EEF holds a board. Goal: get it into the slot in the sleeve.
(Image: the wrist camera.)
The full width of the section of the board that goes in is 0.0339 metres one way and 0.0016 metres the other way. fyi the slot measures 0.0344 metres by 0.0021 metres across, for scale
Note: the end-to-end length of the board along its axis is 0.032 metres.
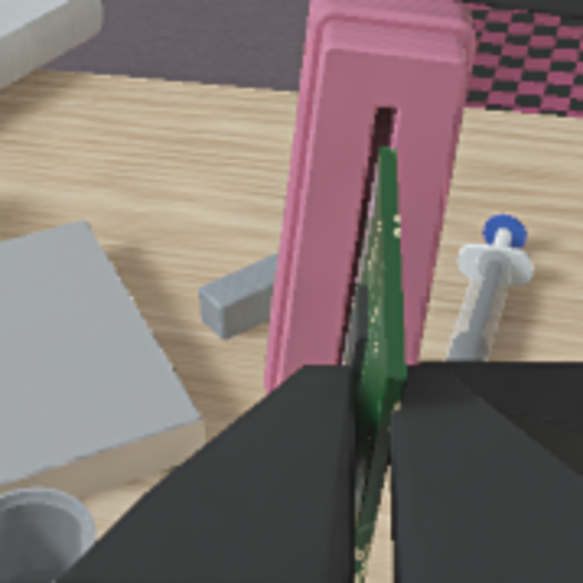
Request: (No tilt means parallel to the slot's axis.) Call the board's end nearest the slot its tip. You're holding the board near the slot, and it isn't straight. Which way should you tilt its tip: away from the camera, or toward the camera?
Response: away

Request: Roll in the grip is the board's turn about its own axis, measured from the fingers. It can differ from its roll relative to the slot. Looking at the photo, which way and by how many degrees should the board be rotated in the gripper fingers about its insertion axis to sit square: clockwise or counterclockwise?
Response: counterclockwise, 9°

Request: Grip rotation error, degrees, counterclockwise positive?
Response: -9°
